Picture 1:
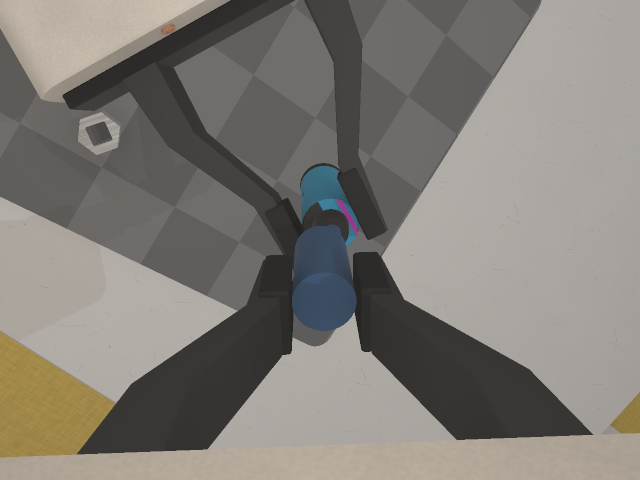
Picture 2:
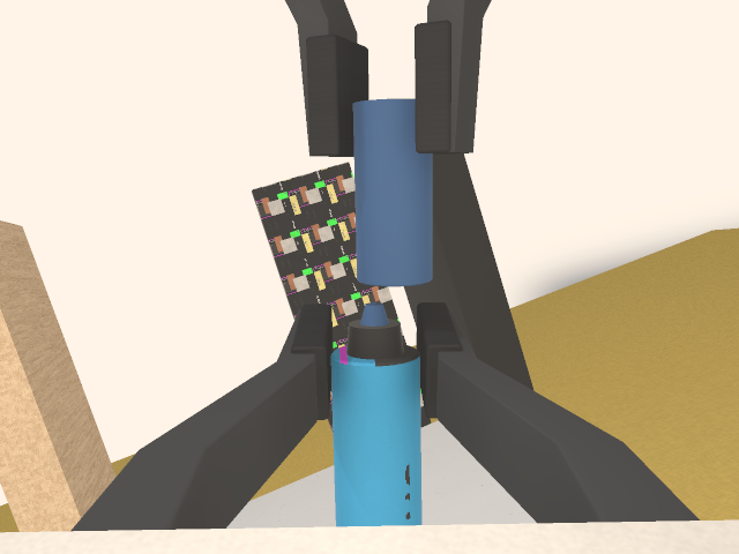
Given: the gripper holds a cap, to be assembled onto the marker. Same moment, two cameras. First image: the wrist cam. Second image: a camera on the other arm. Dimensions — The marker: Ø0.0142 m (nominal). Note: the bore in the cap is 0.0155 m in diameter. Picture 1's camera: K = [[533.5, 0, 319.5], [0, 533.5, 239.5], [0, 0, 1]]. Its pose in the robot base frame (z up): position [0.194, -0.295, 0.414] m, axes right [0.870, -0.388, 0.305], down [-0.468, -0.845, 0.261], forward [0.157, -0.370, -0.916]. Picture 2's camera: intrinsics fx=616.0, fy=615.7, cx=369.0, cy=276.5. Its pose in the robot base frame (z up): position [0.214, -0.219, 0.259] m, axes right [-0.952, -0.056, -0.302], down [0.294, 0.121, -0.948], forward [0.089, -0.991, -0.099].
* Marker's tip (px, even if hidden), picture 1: [332, 238]
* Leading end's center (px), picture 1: [320, 250]
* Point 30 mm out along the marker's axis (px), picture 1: [339, 273]
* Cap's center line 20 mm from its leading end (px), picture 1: [322, 272]
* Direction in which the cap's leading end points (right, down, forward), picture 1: [-0.02, -0.34, 0.94]
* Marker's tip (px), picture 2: [374, 304]
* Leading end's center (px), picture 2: [394, 279]
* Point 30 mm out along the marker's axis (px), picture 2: [371, 180]
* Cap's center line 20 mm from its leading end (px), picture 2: [393, 197]
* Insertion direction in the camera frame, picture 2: [0.02, 0.99, 0.13]
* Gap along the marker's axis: 5.9 mm
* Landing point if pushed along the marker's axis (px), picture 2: [395, 303]
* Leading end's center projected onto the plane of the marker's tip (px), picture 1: [319, 243]
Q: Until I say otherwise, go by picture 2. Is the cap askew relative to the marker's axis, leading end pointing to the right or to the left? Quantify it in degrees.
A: 0°
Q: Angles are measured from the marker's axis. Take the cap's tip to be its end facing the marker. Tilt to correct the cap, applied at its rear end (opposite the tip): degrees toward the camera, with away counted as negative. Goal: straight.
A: -3°
